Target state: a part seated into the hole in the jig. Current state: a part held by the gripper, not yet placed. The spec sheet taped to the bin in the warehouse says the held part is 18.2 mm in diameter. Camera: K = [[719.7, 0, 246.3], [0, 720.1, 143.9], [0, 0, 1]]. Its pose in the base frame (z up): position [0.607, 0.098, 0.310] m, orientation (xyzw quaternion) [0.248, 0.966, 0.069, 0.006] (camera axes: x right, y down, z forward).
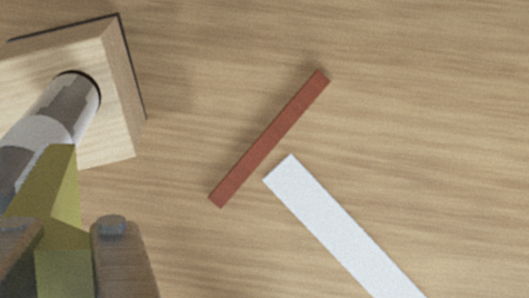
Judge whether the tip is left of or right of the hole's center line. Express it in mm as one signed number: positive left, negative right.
0
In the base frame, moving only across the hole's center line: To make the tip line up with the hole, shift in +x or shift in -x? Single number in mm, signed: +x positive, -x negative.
0
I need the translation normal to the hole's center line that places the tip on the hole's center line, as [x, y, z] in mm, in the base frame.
[-0.2, -0.1, 0.0]
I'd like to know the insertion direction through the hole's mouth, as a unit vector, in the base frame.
[-0.05, -0.17, -0.98]
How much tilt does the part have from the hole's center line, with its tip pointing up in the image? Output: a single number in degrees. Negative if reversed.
0
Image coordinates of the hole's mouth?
(74, 96)
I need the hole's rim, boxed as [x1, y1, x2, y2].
[47, 69, 101, 121]
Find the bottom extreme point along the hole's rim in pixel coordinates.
(76, 121)
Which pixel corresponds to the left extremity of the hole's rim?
(47, 96)
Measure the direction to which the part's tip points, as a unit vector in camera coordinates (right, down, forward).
[-0.06, -0.30, 0.95]
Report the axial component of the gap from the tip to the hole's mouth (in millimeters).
3
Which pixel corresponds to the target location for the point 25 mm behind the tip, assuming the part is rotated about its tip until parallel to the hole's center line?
(59, 117)
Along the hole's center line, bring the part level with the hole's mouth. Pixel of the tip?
(74, 96)
